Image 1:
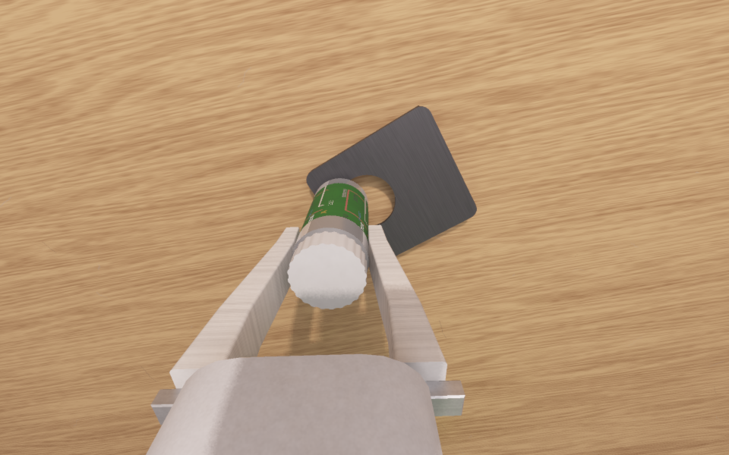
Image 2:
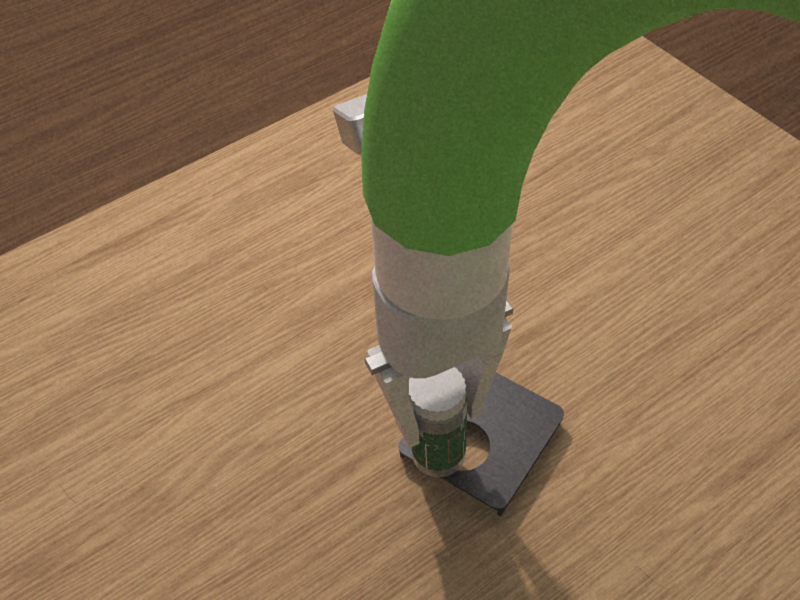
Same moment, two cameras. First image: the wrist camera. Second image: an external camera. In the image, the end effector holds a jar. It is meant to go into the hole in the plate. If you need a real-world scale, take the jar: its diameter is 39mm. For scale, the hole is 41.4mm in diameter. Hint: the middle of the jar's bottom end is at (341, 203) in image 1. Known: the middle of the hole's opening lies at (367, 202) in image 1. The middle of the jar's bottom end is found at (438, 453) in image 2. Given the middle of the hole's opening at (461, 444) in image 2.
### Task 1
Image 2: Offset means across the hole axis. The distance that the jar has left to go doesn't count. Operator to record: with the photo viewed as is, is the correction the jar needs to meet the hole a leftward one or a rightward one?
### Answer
Rightward
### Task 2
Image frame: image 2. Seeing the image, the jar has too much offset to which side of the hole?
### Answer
The left
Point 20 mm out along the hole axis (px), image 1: (367, 213)
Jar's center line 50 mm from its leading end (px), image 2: (437, 419)
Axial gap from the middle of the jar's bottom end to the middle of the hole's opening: 2.0 mm
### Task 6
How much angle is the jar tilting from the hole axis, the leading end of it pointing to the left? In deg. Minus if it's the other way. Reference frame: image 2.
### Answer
-1
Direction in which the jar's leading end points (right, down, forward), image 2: [0.05, 0.60, 0.80]
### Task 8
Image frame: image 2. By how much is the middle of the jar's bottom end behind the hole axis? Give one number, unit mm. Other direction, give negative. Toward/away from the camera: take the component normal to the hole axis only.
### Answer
-8.6
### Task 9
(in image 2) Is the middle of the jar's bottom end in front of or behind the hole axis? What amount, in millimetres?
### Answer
In front, 8.6 mm
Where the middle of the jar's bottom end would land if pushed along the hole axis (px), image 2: (438, 454)
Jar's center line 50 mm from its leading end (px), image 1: (335, 235)
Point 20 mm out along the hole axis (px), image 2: (462, 431)
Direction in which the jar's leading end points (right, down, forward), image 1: [0.00, -0.44, 0.90]
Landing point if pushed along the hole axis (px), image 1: (341, 202)
